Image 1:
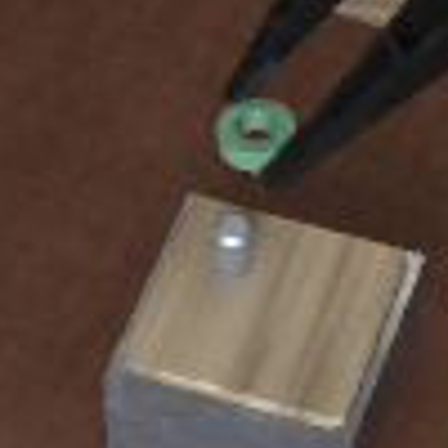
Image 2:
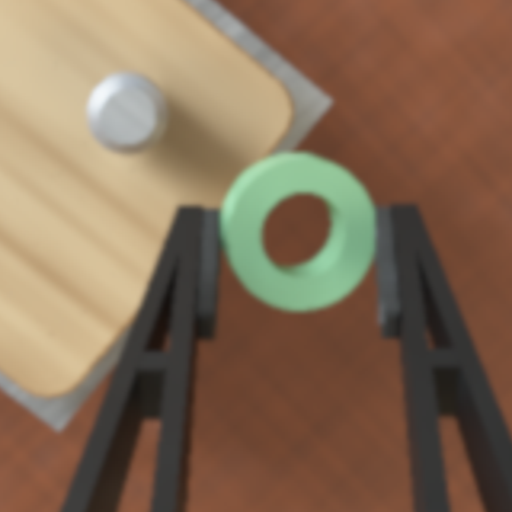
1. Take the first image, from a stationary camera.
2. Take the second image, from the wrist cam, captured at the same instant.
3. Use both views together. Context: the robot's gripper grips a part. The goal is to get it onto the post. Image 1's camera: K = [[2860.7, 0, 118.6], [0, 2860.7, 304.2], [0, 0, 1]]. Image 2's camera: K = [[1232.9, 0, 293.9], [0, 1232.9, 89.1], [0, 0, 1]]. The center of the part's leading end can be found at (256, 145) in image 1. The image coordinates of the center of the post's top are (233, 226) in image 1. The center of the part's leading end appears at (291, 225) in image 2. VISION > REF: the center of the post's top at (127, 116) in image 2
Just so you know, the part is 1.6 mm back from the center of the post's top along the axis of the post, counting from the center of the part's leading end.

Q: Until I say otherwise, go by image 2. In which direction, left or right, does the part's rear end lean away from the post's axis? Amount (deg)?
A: 5° right
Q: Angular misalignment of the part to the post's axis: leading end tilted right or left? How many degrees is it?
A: 5° left
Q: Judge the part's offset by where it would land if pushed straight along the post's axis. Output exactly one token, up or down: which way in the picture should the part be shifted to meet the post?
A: up
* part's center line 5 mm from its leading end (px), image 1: (256, 130)
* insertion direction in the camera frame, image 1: [0.02, 0.62, 0.78]
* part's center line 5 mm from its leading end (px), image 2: (300, 232)
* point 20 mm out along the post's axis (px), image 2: (126, 130)
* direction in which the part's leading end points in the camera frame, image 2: [-0.21, -0.05, 0.98]
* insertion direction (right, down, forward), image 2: [-0.13, -0.06, 0.99]
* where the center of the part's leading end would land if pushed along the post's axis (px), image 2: (290, 223)
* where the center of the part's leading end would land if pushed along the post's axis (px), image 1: (256, 149)
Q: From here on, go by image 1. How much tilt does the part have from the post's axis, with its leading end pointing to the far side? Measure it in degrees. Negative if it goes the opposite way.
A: -4
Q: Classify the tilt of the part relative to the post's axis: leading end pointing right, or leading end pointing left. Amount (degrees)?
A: 2° right
